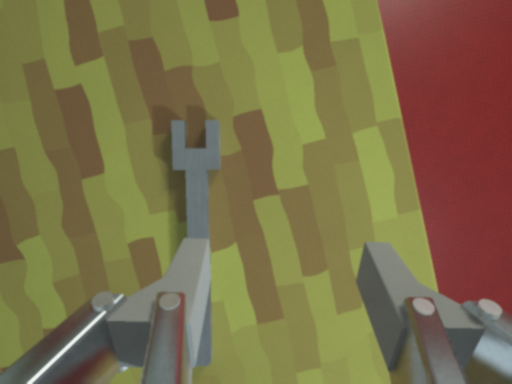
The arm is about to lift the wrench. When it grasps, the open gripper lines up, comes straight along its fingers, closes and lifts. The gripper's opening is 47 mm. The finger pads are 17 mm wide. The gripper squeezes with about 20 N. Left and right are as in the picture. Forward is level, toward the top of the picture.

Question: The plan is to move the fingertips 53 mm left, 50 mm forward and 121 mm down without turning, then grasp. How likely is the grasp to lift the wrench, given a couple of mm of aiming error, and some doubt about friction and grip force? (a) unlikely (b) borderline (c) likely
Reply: a

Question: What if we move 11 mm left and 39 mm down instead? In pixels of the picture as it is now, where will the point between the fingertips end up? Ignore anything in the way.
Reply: (251, 235)

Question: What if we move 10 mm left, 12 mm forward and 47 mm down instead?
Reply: (254, 206)

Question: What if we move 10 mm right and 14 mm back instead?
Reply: (317, 305)
